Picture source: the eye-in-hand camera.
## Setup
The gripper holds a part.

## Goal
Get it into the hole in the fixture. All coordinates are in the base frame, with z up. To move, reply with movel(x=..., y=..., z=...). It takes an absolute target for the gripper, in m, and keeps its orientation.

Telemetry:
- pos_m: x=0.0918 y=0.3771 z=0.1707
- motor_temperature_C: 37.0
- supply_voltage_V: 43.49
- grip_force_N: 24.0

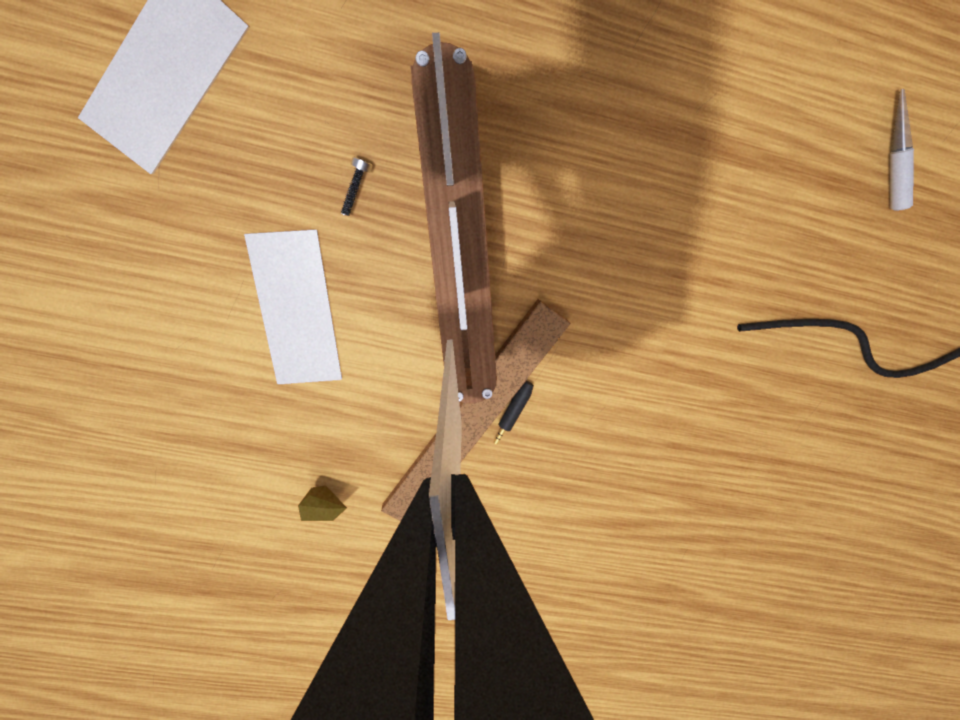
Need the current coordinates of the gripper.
x=0.0918 y=0.3771 z=0.1707

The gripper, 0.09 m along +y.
movel(x=0.0918, y=0.4671, z=0.1707)
